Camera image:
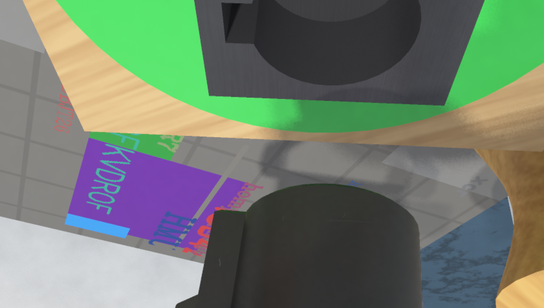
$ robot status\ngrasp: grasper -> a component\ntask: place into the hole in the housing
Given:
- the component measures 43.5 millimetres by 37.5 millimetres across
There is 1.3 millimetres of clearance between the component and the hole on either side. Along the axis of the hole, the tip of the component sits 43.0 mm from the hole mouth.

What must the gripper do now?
Swing the component's back end 2.8° right, pivoting on its tip. Move the component 18.3 mm towards the camera. Then push it straight in.
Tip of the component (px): (329, 226)
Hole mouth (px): (333, 27)
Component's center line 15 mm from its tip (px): (326, 292)
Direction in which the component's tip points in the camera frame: [0.11, -0.81, 0.57]
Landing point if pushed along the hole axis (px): (330, 81)
